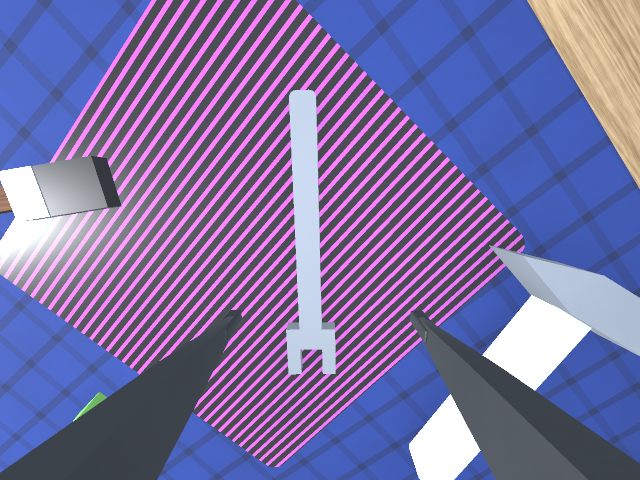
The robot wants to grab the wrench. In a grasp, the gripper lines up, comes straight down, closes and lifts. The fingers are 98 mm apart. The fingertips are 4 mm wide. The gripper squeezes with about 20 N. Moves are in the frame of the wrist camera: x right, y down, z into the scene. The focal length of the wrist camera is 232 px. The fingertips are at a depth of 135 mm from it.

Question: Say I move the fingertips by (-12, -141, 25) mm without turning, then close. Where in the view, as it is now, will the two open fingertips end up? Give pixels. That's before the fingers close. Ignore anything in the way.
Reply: (236, 101) and (377, 99)

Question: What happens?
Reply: It swings in the fingers, since they grip too far from its center of mass.

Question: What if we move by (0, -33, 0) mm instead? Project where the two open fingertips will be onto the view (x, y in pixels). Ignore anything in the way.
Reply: (241, 259) and (410, 259)

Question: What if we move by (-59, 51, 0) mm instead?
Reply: (142, 402) and (308, 404)

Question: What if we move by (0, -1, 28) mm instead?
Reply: (255, 300) and (394, 301)

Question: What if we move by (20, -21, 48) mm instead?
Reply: (287, 269) and (411, 269)

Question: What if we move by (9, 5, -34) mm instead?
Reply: (236, 351) and (460, 353)

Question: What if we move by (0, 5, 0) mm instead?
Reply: (241, 322) and (410, 323)

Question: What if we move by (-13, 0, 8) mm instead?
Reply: (225, 310) and (383, 311)
